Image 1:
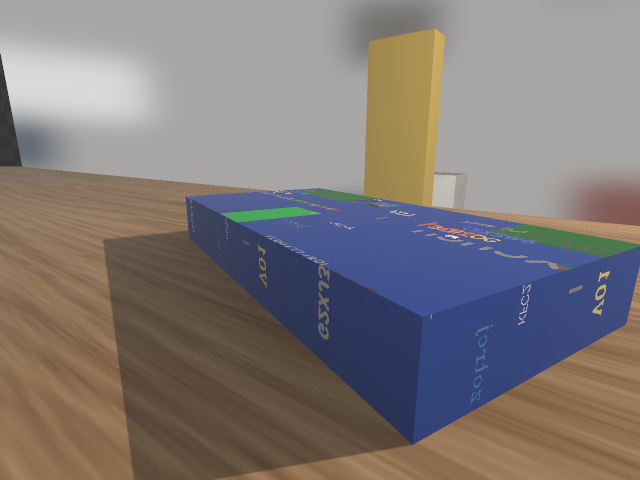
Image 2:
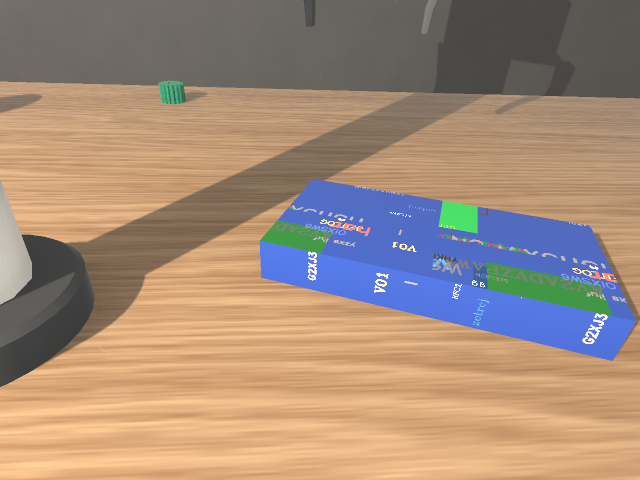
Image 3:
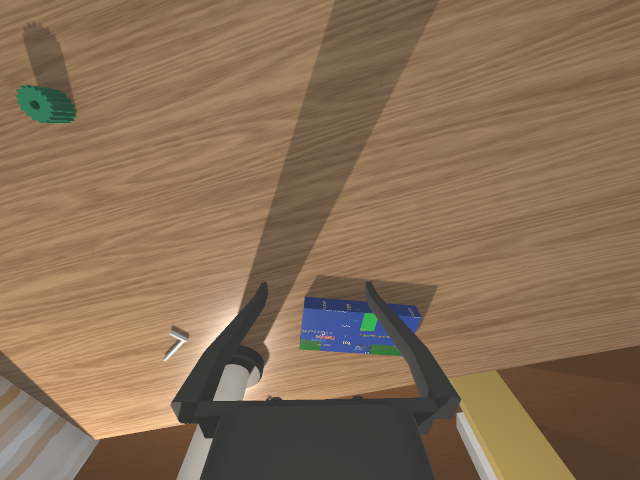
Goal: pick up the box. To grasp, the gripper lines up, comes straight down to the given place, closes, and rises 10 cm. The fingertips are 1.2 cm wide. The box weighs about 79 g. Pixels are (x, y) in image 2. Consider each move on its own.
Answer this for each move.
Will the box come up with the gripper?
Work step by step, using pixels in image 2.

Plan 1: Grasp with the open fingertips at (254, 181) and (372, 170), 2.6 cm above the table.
Way in: clear.
Between the pads: nothing. They close 0.3 cm short of it.
Answer: No.

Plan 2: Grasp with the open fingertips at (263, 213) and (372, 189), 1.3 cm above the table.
Way in: clear.
The fingers overlap it by 1.0 cm from their tips.
They meet a corner or a slope.
That's too steep for friction to hold.
Answer: No.
